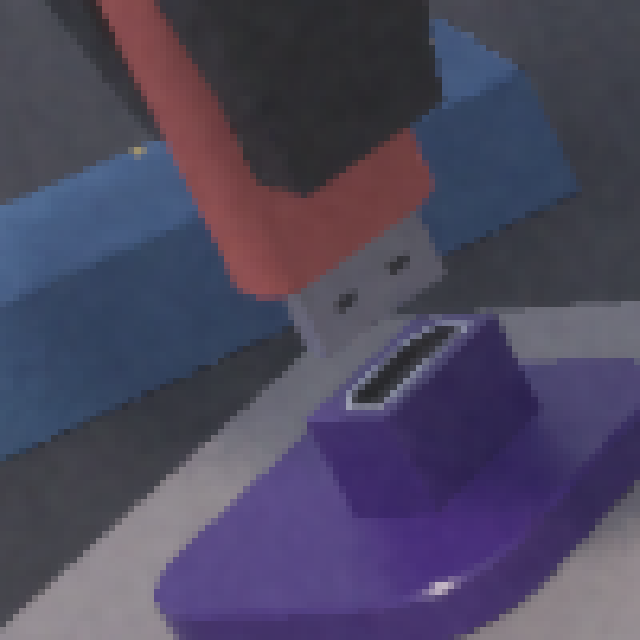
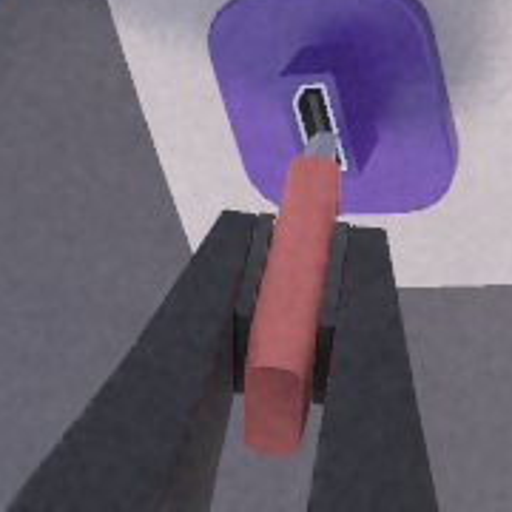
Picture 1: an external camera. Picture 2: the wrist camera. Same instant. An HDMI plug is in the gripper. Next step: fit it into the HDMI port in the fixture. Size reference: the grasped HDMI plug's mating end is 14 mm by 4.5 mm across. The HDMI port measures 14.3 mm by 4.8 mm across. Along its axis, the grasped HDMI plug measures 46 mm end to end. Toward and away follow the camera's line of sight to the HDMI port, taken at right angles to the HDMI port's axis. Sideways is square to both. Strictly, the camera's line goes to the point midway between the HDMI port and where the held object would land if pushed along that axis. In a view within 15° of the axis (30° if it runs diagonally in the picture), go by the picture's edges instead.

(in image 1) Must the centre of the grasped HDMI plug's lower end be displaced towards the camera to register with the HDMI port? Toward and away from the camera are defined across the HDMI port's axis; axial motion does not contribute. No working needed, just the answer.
No
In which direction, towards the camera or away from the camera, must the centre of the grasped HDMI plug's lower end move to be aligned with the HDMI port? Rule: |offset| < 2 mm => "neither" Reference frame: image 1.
Away
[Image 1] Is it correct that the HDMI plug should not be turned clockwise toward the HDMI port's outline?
Yes
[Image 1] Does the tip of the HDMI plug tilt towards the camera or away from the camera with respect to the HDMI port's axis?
Away
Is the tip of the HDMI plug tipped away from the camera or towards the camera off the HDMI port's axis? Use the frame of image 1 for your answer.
Away
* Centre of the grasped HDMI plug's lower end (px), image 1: [371, 310]
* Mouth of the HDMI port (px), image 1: [401, 366]
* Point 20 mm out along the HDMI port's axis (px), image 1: [309, 185]
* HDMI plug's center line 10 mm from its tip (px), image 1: [333, 227]
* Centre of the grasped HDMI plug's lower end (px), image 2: [320, 167]
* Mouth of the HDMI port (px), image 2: [318, 128]
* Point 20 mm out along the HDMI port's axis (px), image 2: [272, 198]
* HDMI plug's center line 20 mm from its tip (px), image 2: [302, 259]
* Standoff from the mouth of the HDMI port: 7.7 mm
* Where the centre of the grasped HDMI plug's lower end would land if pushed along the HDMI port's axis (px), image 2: [335, 142]
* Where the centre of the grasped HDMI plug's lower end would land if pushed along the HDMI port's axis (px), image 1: [406, 379]
